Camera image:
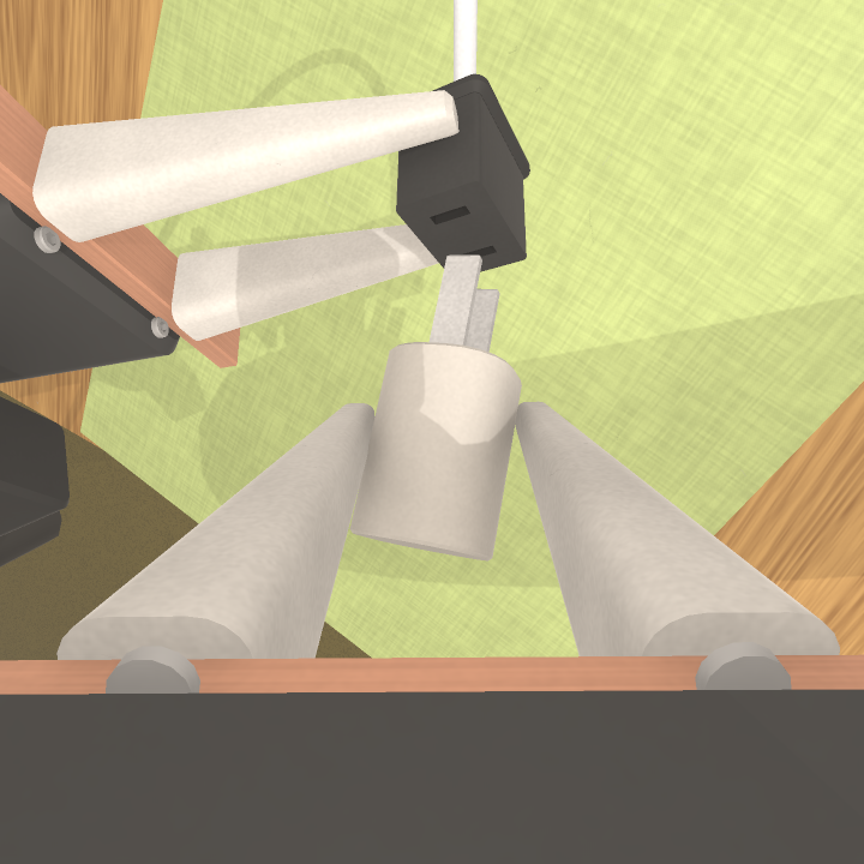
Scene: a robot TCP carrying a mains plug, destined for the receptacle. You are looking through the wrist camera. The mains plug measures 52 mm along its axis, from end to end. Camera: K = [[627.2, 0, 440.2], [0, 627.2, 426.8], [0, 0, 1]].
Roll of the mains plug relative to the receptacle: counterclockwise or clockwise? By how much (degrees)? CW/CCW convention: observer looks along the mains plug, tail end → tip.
Clockwise, 7.8°

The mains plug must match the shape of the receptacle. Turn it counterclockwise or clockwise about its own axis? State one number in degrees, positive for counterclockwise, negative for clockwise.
7.8

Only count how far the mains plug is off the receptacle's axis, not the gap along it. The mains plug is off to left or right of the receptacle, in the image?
Right

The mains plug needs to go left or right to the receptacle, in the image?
Left

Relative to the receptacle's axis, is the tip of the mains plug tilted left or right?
Right

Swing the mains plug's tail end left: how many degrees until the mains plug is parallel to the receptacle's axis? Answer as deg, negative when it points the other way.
-10.6

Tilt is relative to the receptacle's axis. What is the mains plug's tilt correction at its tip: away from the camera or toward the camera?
The tip needs 6.7° away from the camera.

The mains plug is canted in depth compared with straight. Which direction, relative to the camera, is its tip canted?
Toward the camera

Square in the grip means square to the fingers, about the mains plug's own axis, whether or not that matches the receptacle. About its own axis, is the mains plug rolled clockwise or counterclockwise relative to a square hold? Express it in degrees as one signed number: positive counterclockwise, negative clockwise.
19.1

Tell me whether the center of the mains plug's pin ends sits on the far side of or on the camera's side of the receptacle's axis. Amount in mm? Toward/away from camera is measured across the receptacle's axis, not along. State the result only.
Far side, 2 mm

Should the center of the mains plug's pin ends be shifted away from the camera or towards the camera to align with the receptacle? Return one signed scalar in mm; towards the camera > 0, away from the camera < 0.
2

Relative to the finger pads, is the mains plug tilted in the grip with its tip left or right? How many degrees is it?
Right, 11.3°

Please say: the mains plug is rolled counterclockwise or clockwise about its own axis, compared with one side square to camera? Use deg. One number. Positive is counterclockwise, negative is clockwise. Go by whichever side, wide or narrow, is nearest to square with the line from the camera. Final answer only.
21.8
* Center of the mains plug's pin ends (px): [474, 273]
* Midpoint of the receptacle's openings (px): [464, 235]
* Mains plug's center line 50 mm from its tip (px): [423, 538]
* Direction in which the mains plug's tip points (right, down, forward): [0.19, -0.96, 0.22]
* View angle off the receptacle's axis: 52.6°
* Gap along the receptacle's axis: 7 mm
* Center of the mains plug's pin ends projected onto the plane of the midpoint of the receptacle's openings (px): [474, 240]
